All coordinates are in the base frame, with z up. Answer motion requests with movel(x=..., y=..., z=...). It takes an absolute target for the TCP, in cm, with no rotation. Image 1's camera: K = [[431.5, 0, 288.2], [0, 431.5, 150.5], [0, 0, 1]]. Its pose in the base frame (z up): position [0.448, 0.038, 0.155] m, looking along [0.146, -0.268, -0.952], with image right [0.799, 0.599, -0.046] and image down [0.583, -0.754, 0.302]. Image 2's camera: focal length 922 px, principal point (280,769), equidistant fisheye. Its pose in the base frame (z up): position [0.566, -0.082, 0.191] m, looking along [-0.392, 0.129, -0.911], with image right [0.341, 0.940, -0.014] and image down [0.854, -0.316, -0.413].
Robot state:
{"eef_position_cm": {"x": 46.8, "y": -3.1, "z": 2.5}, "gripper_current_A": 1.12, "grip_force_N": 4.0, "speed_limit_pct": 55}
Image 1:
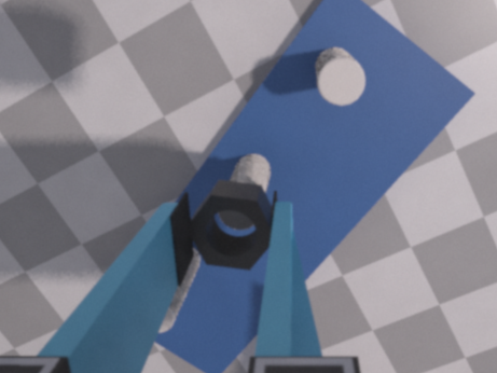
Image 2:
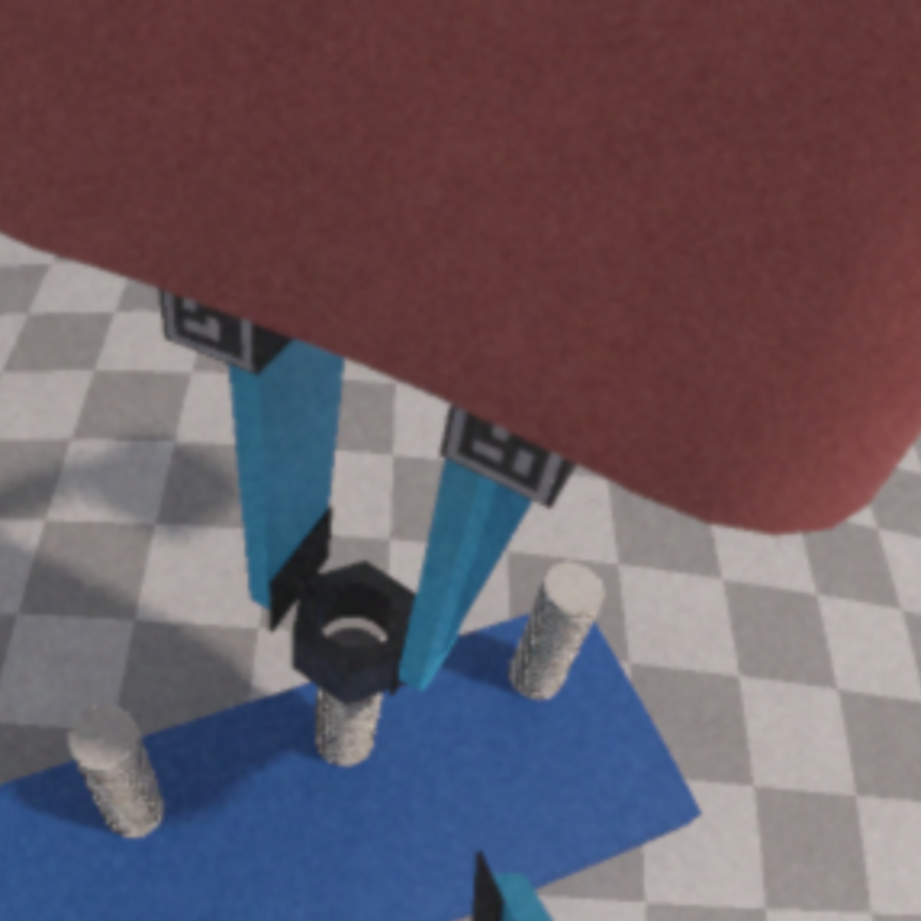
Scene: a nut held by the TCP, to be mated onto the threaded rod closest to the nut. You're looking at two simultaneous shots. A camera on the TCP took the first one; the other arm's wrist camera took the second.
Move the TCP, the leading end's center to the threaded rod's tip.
movel(x=46.8, y=-3.1, z=2.2)
